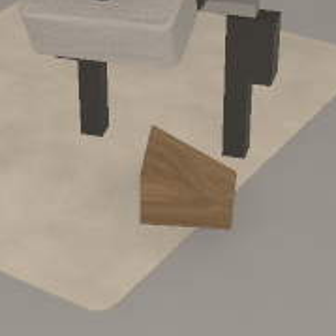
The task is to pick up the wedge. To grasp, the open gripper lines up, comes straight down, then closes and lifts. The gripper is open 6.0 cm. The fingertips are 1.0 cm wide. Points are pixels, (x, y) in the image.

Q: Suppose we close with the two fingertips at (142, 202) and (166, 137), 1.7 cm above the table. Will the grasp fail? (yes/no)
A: no
